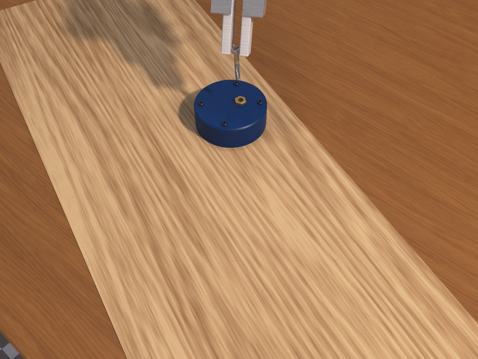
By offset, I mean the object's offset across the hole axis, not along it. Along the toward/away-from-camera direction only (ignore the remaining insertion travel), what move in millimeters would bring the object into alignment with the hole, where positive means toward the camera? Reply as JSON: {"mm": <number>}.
{"mm": -10.5}
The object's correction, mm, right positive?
2.4 mm
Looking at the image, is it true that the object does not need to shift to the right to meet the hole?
No
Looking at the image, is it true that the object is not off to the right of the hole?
Yes
